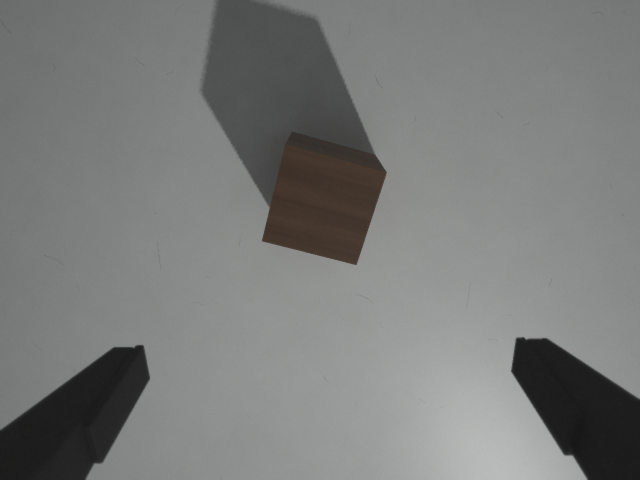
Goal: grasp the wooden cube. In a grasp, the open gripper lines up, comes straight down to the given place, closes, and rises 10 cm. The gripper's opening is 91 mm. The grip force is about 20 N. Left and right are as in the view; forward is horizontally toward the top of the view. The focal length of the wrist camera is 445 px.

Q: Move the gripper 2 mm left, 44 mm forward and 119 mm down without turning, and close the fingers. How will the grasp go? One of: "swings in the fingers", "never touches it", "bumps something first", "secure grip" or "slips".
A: slips
